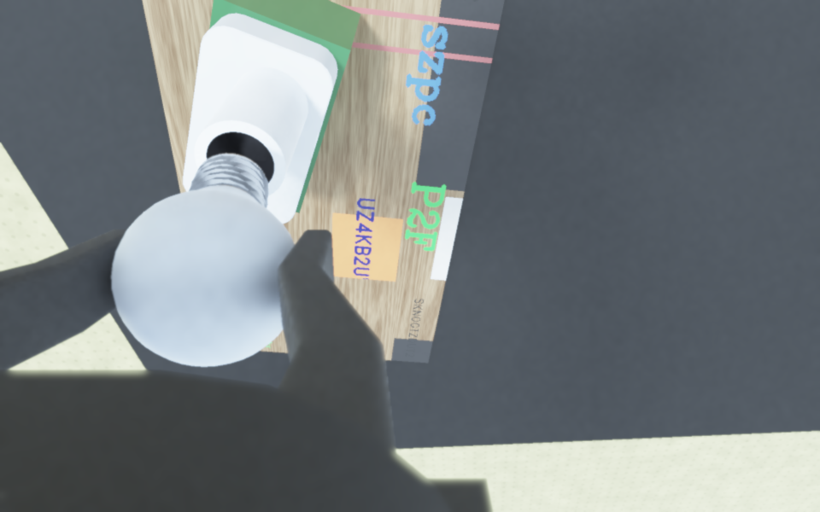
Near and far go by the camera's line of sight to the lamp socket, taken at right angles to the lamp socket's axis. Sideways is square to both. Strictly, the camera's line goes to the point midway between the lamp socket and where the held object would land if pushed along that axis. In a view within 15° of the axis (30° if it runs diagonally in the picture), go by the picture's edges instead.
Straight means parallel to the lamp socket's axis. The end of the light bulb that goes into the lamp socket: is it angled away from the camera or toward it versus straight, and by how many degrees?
Away from the camera, 9.2°

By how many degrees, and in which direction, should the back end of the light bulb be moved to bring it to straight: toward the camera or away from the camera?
9.2°, away from the camera

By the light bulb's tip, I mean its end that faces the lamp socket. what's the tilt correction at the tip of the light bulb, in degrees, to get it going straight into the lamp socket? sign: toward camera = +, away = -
+9.2°

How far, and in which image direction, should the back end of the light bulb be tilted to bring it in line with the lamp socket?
6.5° to the left

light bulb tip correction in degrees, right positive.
6.5

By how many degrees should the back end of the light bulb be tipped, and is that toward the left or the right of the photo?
6.5°, toward the left.

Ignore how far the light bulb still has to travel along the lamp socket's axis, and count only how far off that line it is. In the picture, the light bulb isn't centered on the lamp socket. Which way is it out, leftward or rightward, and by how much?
Rightward, 0.9 mm

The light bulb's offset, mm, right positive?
0.9 mm

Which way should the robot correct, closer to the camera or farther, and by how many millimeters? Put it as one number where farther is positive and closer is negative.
+4.9 mm
